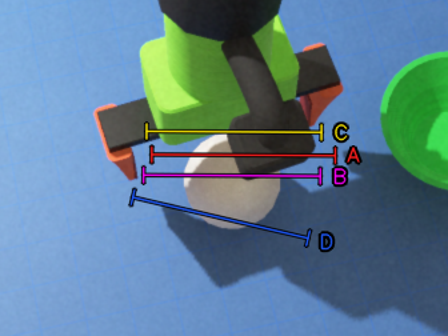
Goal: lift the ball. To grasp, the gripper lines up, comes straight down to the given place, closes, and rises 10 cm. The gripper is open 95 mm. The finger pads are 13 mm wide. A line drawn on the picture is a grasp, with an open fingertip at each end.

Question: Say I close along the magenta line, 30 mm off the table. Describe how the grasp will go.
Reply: It's held firmly, and lifts cleanly.
